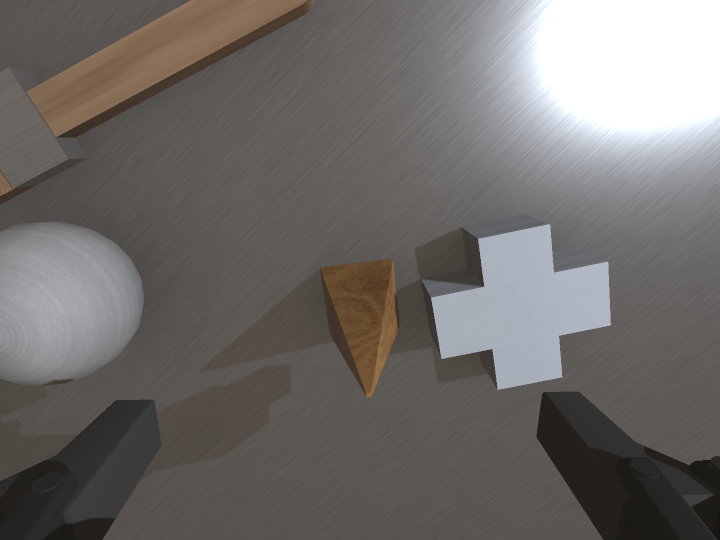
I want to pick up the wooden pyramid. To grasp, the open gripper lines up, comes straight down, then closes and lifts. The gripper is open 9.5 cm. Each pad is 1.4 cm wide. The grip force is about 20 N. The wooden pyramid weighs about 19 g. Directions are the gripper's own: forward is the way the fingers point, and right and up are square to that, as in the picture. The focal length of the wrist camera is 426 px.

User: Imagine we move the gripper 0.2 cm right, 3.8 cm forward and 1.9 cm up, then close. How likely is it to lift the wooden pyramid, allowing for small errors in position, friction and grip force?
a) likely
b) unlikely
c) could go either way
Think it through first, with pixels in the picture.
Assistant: Open fingertips: [208, 297] and [502, 293]
Their height above the table: 5.7 cm
Way in: clear.
Between the pads: nothing. They close 0.9 cm to the side of it.
Answer: b

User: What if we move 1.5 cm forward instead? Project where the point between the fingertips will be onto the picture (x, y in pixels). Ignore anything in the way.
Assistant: [350, 388]

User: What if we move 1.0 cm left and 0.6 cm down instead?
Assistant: [312, 440]

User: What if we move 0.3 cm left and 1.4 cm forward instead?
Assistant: [340, 389]

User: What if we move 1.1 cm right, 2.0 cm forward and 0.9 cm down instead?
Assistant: [388, 403]

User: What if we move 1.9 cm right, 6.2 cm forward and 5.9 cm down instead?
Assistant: [394, 448]

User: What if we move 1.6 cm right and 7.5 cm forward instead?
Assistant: [387, 307]

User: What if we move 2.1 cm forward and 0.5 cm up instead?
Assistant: [350, 360]
